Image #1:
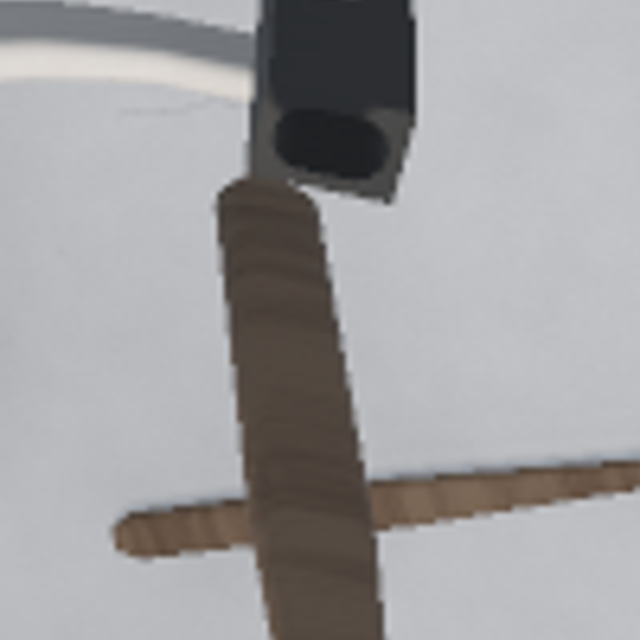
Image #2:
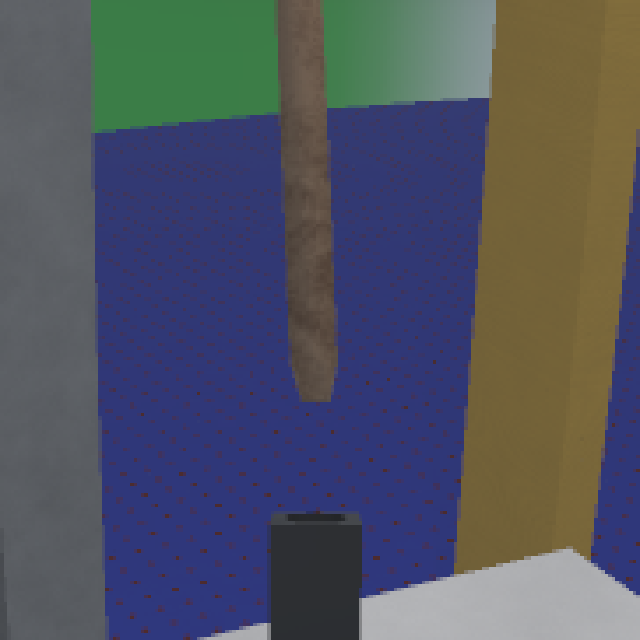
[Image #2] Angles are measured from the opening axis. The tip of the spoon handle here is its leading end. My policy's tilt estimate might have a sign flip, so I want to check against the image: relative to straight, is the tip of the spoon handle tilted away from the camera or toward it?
The tip is tilted toward the camera.
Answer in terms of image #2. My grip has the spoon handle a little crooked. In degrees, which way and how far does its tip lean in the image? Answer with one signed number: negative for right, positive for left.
-2.9°
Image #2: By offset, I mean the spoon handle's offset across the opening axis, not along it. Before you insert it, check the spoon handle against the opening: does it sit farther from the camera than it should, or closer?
Closer
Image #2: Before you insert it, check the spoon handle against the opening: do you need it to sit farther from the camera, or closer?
Farther
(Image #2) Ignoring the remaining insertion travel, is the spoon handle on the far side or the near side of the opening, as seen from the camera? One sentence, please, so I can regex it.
It is on the near side.
